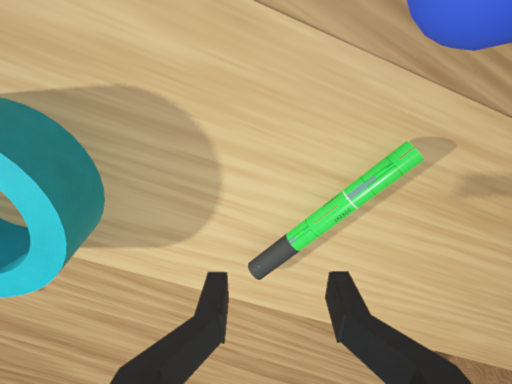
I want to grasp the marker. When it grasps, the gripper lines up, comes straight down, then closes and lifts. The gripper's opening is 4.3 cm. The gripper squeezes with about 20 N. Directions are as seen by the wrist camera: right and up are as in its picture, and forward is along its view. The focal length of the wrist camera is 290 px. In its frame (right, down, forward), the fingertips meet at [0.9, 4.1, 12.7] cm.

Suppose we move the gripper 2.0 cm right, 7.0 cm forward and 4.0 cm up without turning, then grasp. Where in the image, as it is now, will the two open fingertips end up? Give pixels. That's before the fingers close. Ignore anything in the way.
[267, 192] and [331, 192]

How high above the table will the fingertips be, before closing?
0.5 cm

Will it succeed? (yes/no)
no

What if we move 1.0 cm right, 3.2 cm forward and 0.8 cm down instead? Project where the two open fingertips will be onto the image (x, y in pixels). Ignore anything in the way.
[252, 281] and [330, 280]

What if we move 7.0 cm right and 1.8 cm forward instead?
[372, 273] and [457, 272]
